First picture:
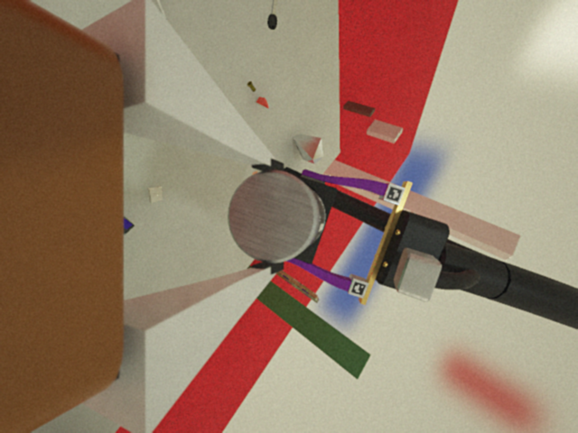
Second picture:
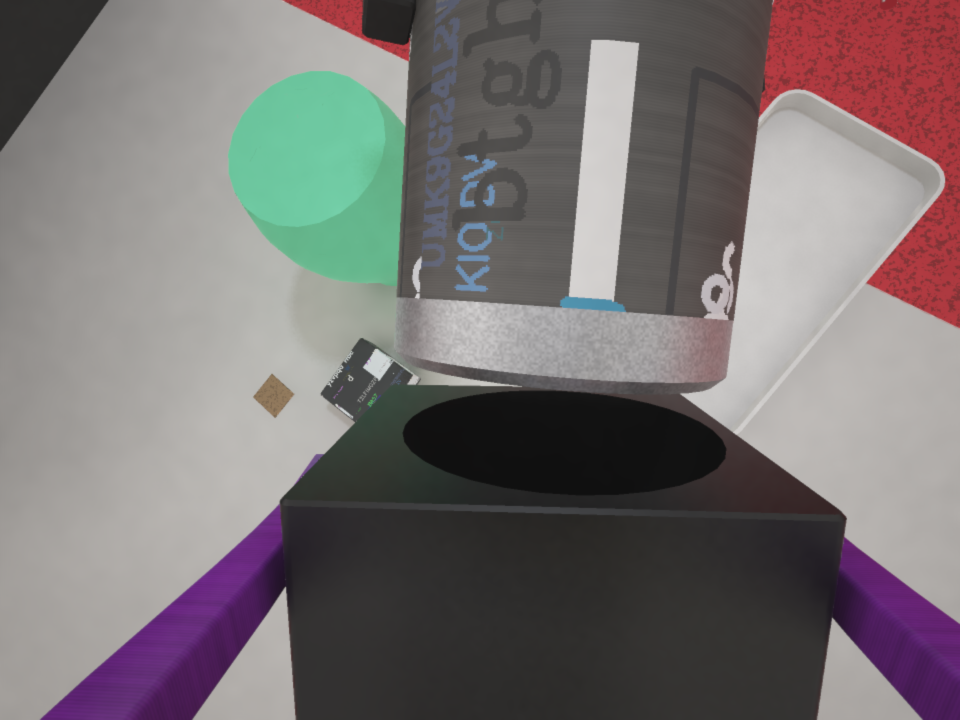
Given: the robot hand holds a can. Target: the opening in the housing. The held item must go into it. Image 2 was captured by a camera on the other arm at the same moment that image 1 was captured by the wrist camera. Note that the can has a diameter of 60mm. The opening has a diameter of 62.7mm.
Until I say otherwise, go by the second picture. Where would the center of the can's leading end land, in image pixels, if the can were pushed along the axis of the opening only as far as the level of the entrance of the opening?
[550, 434]

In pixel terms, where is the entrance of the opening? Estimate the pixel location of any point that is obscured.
[557, 427]

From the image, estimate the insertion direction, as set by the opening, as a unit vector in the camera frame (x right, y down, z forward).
[0.00, 0.98, 0.18]

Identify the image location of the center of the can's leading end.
[552, 367]

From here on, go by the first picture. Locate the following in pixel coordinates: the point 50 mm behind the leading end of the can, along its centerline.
[279, 216]

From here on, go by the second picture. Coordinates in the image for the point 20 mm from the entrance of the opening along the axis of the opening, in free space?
[560, 330]

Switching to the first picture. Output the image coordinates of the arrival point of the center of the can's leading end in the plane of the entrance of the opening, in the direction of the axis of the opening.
[295, 215]

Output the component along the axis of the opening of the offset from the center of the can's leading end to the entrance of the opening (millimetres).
13 mm

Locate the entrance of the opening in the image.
[291, 212]

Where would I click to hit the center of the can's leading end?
[293, 216]

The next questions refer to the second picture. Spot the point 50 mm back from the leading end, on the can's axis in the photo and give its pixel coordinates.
[575, 93]

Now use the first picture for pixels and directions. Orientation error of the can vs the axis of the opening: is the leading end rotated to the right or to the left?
Right

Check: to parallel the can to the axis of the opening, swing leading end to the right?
No

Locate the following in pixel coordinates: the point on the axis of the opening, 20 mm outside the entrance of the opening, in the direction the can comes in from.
[287, 213]

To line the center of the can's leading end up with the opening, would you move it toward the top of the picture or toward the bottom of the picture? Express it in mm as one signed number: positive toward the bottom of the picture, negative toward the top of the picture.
-3

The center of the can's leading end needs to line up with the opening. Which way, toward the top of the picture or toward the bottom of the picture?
Up

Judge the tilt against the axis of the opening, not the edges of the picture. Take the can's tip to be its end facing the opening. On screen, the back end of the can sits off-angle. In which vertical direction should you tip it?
Down
